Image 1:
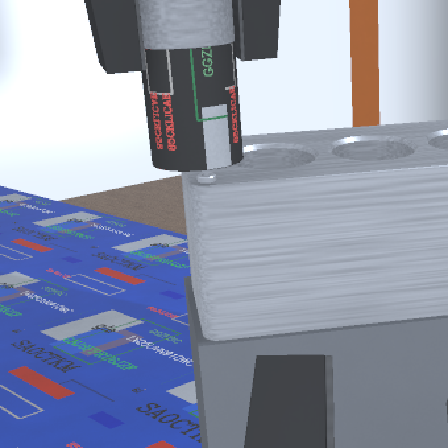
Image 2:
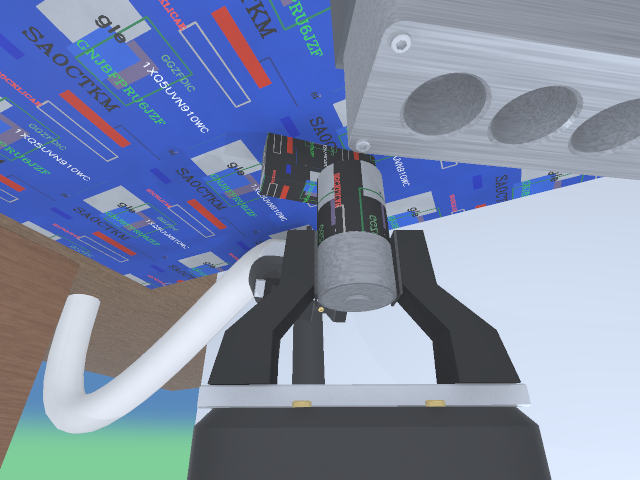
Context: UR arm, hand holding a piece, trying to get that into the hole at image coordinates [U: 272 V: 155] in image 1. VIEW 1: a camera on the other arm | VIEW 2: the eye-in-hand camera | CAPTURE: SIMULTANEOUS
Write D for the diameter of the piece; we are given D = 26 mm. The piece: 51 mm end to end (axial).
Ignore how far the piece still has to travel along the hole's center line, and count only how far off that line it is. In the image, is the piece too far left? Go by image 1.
Yes
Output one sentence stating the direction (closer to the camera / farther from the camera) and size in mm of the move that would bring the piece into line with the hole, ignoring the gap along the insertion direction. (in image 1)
Move it 35.0 mm farther from the camera.
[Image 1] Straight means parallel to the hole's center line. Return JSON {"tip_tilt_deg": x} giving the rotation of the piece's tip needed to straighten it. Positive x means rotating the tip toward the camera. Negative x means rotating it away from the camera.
{"tip_tilt_deg": -3.9}
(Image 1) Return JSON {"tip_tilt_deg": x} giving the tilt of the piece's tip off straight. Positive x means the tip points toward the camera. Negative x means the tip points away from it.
{"tip_tilt_deg": 3.9}
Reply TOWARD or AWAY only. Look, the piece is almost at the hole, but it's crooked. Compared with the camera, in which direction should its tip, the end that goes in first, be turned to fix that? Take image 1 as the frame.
AWAY
